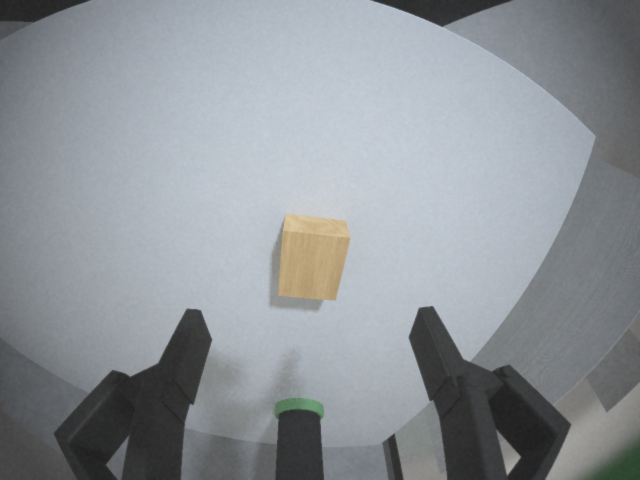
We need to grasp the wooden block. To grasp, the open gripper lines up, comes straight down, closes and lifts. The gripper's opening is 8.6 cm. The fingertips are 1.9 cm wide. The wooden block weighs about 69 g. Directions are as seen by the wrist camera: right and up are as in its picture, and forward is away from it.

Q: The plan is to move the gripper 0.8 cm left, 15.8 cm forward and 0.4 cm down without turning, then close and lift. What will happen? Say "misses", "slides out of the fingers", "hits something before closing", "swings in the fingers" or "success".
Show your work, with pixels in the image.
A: Open fingertips: [264, 279] and [351, 278]
Their height above the table: 0.7 cm
Way in: clear.
The fingers overlap it by 2.5 cm from their tips.
Width at the pads: 5.4 cm
Once gripped, the pads press on it head-on.
Weight: about 69 g
Center of mass: [311, 258], 3.1 cm horizontally from the middle of where it's gripped
The pads can hold that.
Answer: success
